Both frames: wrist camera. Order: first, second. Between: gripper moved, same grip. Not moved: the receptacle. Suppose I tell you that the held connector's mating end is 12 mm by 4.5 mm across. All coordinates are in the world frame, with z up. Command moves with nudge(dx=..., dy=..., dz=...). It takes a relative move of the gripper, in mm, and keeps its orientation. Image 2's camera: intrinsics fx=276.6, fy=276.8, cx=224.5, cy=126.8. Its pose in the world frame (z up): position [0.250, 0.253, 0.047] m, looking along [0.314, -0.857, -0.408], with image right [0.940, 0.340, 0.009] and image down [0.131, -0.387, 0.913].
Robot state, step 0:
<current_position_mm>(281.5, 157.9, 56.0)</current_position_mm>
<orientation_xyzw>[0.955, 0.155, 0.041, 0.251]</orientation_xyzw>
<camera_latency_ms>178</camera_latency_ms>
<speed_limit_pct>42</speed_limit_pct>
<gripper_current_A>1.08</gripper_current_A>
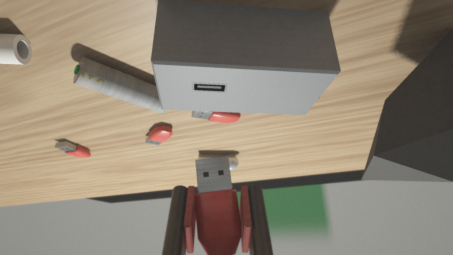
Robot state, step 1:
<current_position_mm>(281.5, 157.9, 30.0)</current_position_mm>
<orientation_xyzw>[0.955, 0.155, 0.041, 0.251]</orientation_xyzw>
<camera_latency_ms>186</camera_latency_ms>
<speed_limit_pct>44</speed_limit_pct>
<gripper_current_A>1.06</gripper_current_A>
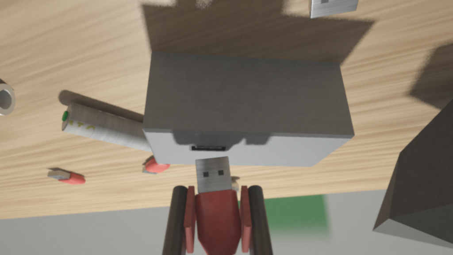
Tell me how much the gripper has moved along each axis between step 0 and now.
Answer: (0.0, 0.0, -26.0)
